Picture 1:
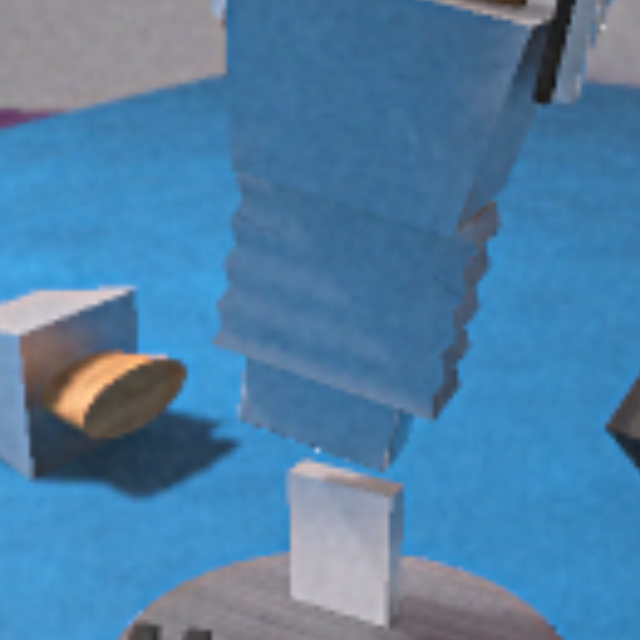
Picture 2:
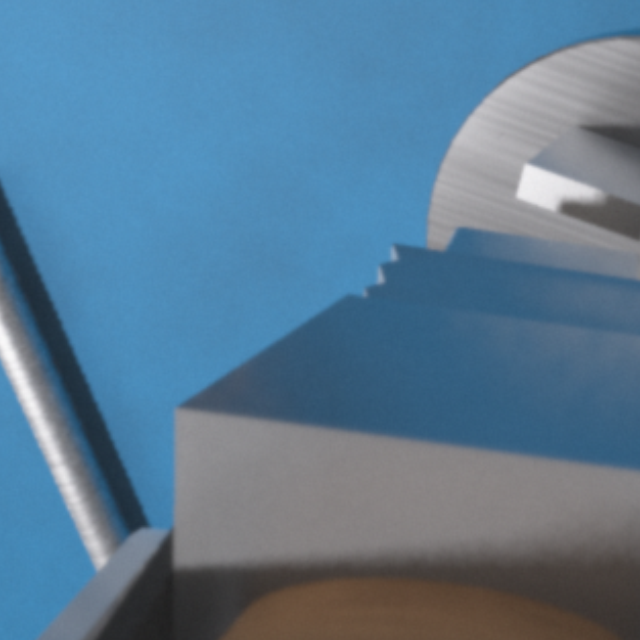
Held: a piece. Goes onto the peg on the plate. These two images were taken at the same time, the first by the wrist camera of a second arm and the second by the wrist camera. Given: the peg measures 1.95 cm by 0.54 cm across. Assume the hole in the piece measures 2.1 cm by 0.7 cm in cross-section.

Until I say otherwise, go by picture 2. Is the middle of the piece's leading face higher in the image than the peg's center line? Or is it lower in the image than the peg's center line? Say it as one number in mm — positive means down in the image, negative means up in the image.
7
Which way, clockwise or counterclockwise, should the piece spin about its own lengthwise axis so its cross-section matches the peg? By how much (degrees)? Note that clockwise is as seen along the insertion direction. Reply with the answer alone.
7.7° clockwise
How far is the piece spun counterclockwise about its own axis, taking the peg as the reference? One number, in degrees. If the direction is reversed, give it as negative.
7.7
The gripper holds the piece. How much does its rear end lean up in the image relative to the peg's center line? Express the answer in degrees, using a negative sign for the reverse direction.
-3.3
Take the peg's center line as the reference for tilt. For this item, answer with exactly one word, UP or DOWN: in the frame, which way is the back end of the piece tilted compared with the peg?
DOWN
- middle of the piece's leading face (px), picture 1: (322, 432)
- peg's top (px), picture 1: (346, 478)
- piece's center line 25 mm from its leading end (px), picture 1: (351, 290)
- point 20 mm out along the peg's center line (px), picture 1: (348, 368)
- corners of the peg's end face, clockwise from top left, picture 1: (288, 471), (304, 459), (404, 484), (390, 497)
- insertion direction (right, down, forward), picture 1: [-0.03, 0.94, 0.34]
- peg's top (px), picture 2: (583, 202)
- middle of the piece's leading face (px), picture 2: (544, 277)
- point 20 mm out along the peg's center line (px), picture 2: (542, 246)
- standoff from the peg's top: 12 mm
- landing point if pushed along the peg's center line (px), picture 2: (567, 250)
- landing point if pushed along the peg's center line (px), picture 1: (322, 496)
